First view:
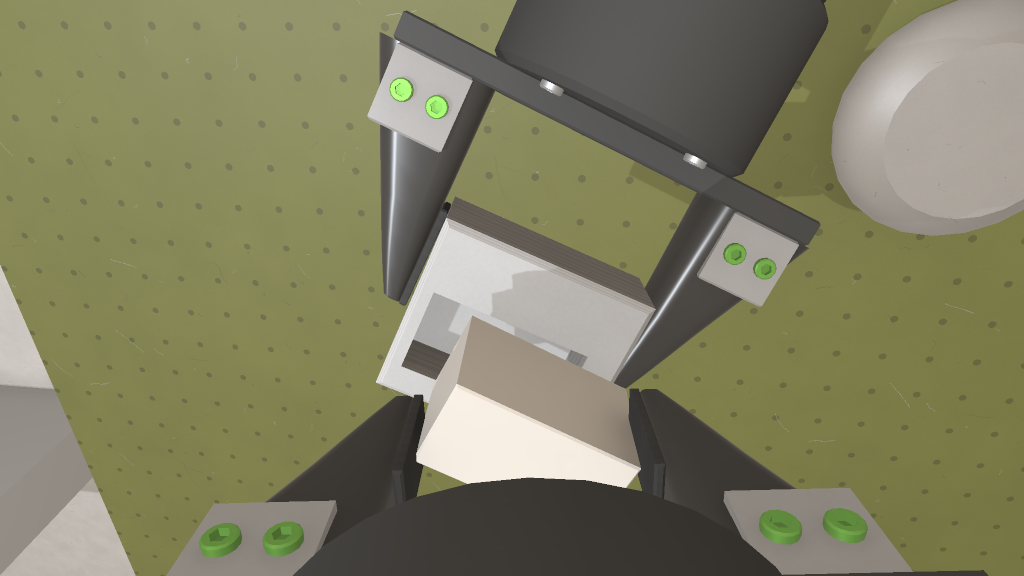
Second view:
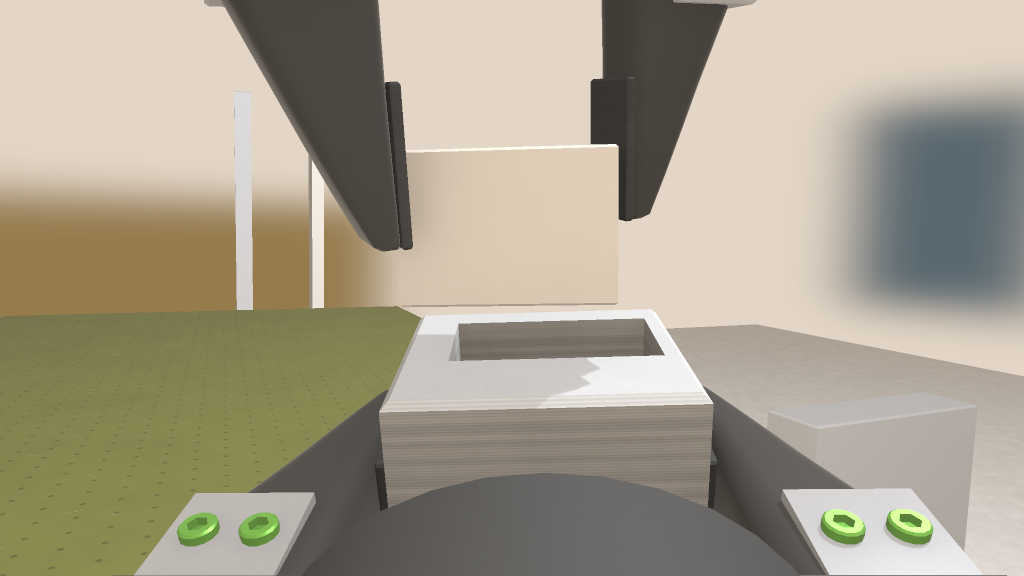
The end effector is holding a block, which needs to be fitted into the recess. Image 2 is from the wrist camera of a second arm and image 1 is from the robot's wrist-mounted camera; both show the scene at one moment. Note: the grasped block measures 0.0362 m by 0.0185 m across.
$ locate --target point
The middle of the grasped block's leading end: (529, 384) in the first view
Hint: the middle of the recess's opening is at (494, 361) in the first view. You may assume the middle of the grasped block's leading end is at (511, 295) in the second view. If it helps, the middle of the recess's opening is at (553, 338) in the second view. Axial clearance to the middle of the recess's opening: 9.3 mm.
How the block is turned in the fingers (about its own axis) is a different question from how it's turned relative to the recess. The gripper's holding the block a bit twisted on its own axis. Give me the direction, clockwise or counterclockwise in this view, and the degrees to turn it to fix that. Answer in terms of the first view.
Counterclockwise, 29°
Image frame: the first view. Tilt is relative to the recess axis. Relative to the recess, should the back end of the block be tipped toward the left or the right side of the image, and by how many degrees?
Toward the right side, 2 degrees
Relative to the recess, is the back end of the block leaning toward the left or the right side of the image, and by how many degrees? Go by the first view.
Toward the left side, 2 degrees
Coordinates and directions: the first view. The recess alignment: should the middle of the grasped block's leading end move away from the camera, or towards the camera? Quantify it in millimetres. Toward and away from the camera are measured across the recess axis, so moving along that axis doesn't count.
towards, 0.7 mm
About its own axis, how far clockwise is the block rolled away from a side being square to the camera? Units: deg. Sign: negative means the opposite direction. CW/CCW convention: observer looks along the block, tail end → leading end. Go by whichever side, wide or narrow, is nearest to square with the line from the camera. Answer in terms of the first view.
26
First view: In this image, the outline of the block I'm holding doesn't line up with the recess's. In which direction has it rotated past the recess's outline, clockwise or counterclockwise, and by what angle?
Clockwise, 3°.
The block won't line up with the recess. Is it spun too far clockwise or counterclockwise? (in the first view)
It's spun 3° too far clockwise.
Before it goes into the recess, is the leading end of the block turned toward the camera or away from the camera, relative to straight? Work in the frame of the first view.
toward
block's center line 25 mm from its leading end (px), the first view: (526, 462)
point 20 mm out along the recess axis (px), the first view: (491, 407)
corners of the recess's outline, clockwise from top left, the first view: (433, 292), (587, 356), (550, 425), (401, 366)
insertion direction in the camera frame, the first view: [0.01, -0.35, 0.94]
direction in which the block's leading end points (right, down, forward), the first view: [0.05, -0.42, 0.91]
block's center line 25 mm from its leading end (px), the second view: (507, 153)
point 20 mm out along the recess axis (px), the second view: (551, 232)
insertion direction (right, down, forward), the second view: [0.03, 0.96, 0.28]
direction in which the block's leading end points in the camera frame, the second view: [0.03, 0.98, 0.19]
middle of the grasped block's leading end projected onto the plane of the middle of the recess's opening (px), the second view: (513, 344)
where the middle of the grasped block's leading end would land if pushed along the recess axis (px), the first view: (528, 364)
